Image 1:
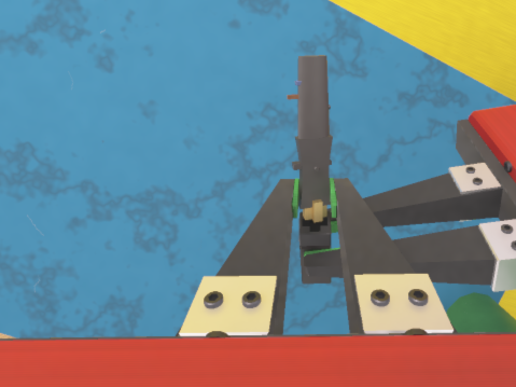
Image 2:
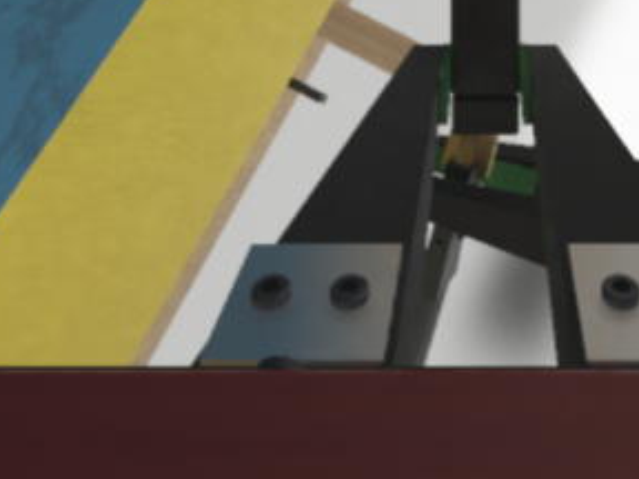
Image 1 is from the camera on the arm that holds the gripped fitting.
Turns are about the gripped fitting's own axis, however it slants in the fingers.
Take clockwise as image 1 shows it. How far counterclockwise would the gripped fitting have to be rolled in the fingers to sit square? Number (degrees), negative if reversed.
-17
